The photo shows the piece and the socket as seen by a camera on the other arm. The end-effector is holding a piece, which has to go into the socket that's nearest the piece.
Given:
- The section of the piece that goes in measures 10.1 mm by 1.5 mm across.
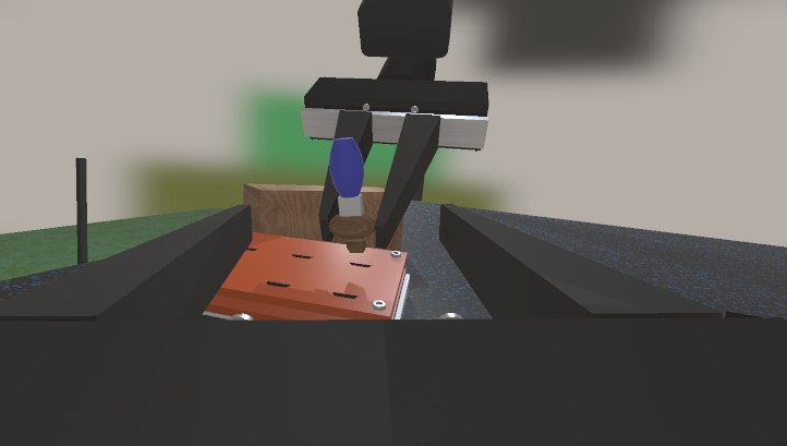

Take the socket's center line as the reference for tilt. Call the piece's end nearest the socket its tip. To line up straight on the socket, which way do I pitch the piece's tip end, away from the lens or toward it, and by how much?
Away from the lens, 2°
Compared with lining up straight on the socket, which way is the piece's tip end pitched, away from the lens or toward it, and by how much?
Toward the lens, 2°
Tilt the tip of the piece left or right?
Left
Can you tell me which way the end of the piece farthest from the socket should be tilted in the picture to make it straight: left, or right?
Right
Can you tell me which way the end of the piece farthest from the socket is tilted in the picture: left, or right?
Left
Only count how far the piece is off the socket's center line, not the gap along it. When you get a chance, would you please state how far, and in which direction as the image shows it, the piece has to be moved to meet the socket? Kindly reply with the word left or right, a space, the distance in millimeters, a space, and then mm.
right 2.2 mm
